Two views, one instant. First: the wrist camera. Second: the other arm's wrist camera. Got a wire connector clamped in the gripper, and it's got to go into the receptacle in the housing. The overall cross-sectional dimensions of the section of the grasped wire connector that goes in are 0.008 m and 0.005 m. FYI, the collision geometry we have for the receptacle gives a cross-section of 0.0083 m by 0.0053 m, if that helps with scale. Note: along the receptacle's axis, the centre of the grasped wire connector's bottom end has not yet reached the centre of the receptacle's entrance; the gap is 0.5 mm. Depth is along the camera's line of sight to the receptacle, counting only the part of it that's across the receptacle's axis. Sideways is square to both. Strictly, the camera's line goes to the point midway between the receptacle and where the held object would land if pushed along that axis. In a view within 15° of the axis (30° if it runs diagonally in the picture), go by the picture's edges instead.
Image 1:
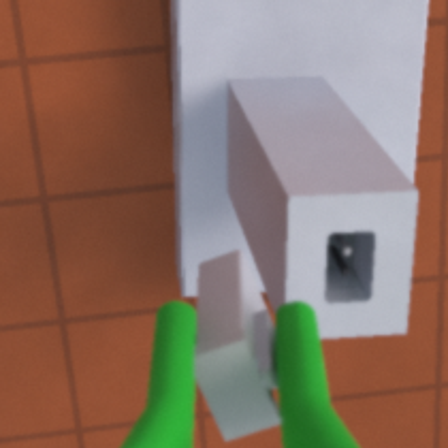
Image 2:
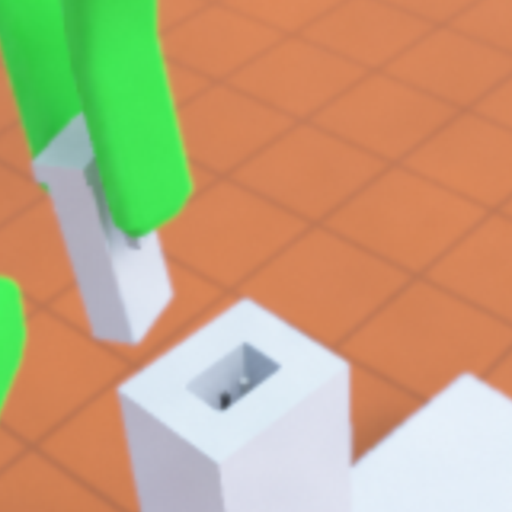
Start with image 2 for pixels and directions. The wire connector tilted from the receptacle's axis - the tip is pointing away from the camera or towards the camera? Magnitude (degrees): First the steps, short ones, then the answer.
Tip at (134, 317)
20 mm back along its center line: (86, 147)
If it were straight, that would be at (109, 153)
The difference has a component of 10.4 px away from the camera
At about 6.46 px/mm, that's 10.4 / 6.46 = 1.6 mm
Its back end leans asin(1.6 / 20) = 5° that way, so its tip points towards the camera
Final answer: towards, 5°
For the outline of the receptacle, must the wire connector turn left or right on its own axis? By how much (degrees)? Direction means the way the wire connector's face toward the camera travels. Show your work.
Across its tip, its midline runs from (112, 313) to (155, 320)
Matched to the receptacle, that would run from (118, 308) to (150, 326)
So it's rolled about 21° right
Final answer: left, 21°
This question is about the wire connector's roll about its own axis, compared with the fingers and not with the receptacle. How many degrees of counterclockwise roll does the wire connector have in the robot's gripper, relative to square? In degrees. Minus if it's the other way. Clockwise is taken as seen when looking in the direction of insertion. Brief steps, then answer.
Across its tip, its midline runs from (112, 313) to (155, 320)
Square in the fingers, that would run from (118, 308) to (150, 326)
So it's rolled about 21° counterclockwise
Final answer: 21
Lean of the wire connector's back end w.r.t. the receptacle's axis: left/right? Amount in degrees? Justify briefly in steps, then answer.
Tip at (134, 317)
20 mm back along its center line: (86, 147)
If it were straight, that would be at (109, 153)
The difference has a component of 22.7 px left
At about 11.06 px/mm, that's 22.7 / 11.06 = 2.1 mm
Its back end leans asin(2.1 / 20) = 6° that way, so its tip points right
Final answer: left, 6°
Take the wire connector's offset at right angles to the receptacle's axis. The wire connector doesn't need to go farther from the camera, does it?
No, it doesn't.
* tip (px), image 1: (232, 286)
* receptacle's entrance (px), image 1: (349, 267)
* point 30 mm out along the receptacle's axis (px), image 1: (431, 411)
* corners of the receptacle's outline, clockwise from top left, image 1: (327, 233), (376, 230), (371, 301), (324, 303)
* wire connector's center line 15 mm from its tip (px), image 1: (234, 357)
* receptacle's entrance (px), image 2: (233, 376)
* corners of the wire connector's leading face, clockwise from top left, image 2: (131, 288), (174, 295), (137, 347), (93, 339)
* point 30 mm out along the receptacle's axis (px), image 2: (207, 113)
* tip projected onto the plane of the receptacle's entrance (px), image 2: (134, 320)
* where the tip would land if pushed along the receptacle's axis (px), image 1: (232, 284)
